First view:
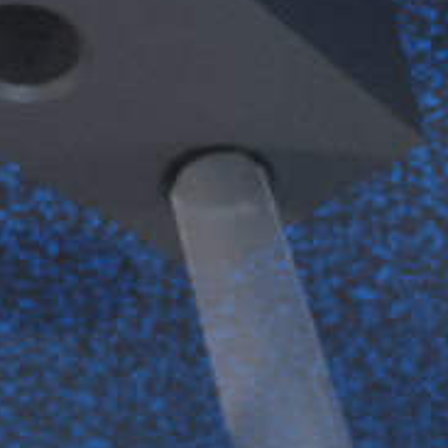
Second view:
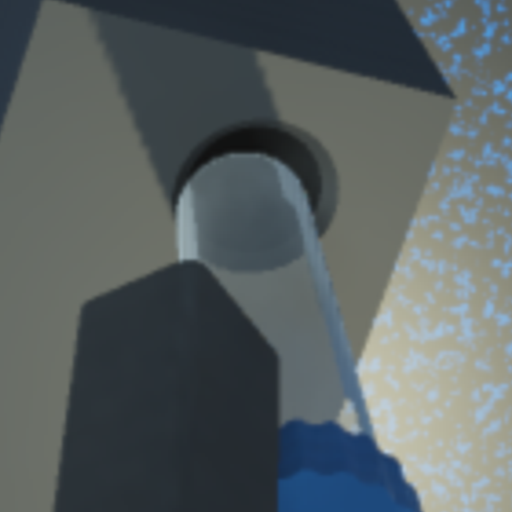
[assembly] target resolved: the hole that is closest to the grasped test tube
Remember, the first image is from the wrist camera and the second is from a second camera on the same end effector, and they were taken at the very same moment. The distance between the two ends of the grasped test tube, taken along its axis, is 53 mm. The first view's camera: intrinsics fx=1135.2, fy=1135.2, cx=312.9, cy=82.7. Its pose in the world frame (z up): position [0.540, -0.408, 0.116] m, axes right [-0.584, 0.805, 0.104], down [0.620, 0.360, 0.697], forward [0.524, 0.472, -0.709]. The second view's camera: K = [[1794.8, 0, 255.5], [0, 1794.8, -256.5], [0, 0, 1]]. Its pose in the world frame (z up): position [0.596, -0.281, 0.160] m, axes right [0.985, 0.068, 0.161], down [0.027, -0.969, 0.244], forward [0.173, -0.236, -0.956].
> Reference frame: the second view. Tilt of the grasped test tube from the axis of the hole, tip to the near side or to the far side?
Far side

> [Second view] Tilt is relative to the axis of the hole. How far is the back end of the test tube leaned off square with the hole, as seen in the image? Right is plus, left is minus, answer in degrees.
-3°

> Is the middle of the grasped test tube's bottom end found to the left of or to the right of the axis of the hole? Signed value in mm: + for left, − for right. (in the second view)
+1

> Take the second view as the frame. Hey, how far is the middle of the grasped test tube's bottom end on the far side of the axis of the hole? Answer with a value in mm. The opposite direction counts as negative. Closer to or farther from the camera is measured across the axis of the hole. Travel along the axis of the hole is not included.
0

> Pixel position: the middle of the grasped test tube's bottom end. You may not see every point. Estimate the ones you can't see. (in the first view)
[217, 181]

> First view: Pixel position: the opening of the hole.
[218, 184]

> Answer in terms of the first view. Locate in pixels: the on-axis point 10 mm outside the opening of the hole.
[222, 253]

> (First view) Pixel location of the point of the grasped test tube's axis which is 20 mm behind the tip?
[257, 325]

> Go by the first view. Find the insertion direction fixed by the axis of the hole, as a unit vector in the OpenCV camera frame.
[-0.10, -0.70, 0.71]

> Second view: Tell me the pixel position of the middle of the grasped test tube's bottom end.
[242, 213]

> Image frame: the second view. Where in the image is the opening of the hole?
[256, 197]

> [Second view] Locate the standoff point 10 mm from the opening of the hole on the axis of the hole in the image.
[277, 261]

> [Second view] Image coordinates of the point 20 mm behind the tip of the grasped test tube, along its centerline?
[262, 320]

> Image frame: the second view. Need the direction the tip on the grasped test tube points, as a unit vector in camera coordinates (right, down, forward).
[-0.07, -0.11, 0.99]

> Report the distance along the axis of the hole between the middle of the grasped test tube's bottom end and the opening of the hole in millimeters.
1 mm

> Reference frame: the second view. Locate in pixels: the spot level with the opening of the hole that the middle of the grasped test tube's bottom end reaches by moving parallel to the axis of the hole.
[240, 207]

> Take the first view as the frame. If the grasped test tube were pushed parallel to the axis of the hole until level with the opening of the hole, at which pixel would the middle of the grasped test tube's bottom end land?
[217, 175]
